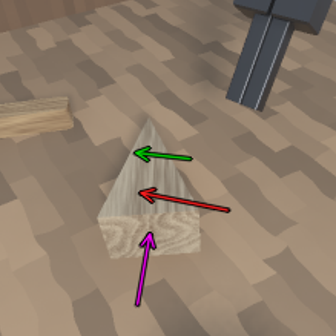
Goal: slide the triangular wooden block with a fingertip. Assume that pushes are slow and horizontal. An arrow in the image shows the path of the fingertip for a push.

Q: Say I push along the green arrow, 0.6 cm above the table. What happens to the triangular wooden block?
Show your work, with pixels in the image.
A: The push goes from (190, 158) to (136, 152).
In the image, it goes mostly left.
The center of mass is at (152, 198). Projected to the push's height, it's at (154, 212).
The push's line passes above the center of mass.
Pushing left, above the center of mass, turns it counterclockwise.
Answer: It slides, and turns counterclockwise by about 10° (seen from above).
